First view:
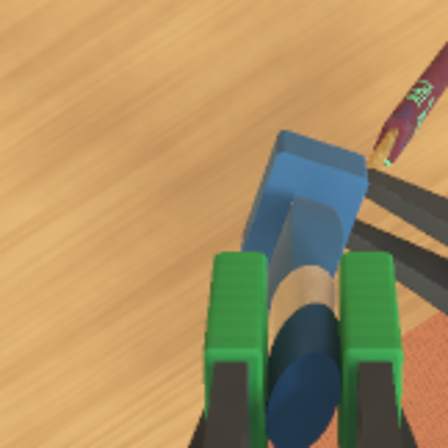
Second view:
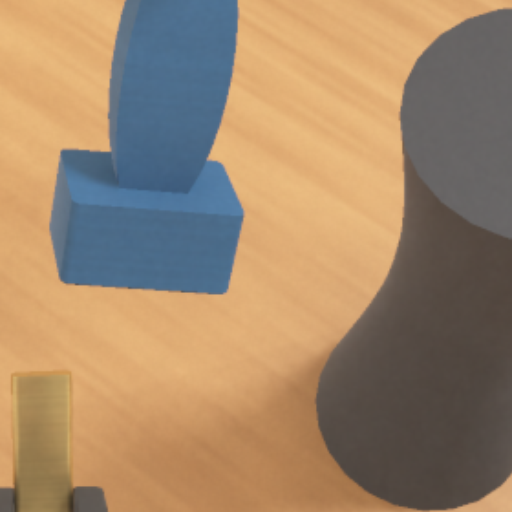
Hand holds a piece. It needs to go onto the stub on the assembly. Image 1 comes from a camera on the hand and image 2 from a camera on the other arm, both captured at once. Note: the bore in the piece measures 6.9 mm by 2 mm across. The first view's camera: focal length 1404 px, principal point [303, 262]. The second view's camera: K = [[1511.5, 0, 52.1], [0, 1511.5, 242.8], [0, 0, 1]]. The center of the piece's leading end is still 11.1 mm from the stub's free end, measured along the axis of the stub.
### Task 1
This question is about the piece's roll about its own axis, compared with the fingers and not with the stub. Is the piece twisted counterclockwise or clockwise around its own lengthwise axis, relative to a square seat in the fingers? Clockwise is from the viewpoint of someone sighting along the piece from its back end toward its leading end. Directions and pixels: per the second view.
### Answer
clockwise
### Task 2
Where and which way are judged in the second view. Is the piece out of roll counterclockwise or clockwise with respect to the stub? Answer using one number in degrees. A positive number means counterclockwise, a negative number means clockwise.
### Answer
1.4
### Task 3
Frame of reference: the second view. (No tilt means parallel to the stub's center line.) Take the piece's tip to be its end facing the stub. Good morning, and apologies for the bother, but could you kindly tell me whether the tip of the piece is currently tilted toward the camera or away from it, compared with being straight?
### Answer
Away
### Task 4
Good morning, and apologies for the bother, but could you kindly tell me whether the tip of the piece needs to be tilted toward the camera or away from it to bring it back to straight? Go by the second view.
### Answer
Toward
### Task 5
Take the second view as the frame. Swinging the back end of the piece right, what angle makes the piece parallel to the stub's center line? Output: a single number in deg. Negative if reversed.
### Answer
-8.7
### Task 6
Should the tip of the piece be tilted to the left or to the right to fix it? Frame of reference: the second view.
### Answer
The tip should be tilted to the right.
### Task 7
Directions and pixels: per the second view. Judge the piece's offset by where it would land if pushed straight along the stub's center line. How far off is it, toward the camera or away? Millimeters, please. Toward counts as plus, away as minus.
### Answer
-4.1 mm
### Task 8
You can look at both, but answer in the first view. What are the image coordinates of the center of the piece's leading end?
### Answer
[303, 198]
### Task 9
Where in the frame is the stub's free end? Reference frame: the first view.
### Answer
[320, 236]
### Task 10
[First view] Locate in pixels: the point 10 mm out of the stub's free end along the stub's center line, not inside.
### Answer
[300, 264]
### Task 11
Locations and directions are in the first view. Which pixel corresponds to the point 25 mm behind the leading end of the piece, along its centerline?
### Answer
[303, 272]
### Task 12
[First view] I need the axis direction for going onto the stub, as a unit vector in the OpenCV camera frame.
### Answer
[0.30, -0.41, 0.86]
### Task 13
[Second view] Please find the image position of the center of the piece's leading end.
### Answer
[135, 260]
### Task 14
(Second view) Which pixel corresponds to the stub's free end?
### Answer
[41, 373]
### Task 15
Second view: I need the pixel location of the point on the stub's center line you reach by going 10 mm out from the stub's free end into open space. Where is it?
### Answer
[39, 280]
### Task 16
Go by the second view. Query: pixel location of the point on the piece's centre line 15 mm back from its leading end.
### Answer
[159, 131]
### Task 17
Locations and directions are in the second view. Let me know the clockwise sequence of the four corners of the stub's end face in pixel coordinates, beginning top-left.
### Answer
[11, 372], [70, 370], [71, 374], [11, 376]
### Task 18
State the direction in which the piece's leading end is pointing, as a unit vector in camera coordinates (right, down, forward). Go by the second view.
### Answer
[-0.13, 0.87, 0.47]
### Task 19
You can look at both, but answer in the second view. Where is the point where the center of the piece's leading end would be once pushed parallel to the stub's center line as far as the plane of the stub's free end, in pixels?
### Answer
[136, 361]
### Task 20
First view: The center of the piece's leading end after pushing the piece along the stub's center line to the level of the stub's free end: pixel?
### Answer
[325, 170]
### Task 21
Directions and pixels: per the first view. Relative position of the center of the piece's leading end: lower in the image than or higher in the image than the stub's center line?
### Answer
higher
